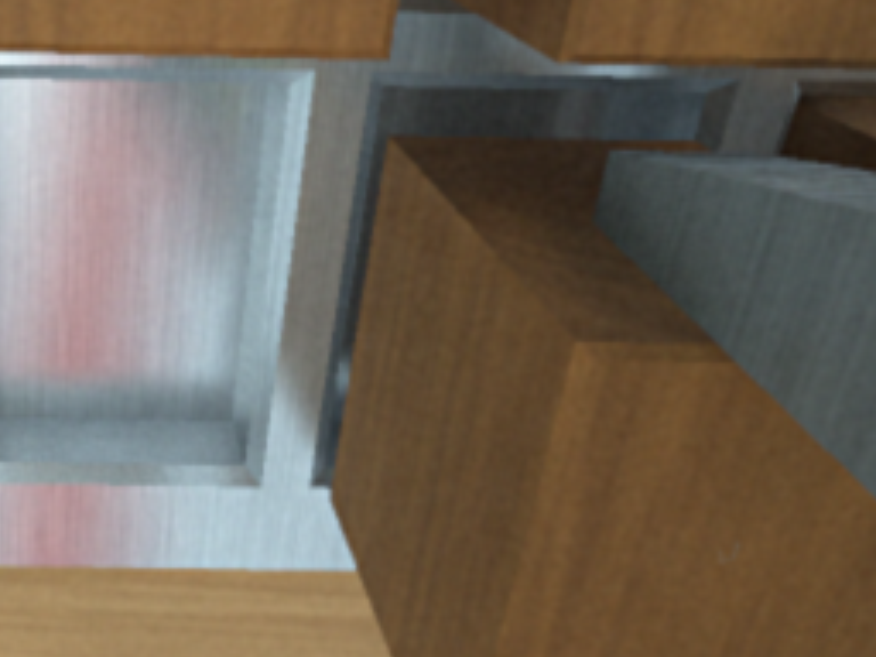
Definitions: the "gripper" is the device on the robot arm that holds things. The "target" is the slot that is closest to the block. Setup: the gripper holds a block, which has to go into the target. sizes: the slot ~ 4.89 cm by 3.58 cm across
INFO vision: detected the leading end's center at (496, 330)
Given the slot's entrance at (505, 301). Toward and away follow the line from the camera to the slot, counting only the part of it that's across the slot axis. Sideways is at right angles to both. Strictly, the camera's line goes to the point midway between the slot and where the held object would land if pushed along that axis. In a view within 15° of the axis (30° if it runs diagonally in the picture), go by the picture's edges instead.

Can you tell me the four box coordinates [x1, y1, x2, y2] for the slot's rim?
[326, 90, 716, 479]
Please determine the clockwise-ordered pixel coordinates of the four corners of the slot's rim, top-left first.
(387, 90), (716, 96), (605, 479), (326, 475)
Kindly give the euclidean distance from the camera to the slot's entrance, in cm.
15.3 cm
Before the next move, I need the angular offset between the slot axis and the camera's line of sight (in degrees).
31
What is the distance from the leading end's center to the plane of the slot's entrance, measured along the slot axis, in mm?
3
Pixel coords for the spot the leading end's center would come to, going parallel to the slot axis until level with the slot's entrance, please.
(487, 319)
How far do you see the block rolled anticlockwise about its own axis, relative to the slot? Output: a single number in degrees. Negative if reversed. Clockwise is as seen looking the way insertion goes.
0
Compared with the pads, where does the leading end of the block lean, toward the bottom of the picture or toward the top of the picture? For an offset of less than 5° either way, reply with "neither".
neither
